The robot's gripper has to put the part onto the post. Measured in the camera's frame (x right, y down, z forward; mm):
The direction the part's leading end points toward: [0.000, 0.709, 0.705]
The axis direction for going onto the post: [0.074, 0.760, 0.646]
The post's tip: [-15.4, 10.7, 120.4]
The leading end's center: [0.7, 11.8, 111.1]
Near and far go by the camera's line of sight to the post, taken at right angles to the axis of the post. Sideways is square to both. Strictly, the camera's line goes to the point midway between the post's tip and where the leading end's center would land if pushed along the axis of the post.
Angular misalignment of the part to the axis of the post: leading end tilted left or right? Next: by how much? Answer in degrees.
3.4° left

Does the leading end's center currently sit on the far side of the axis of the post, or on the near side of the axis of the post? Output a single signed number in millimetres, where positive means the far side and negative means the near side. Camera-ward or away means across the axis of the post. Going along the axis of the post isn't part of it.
-10.4

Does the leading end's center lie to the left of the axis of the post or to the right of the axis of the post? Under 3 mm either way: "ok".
right

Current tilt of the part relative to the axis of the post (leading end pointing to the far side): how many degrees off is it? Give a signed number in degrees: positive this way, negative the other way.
5.2
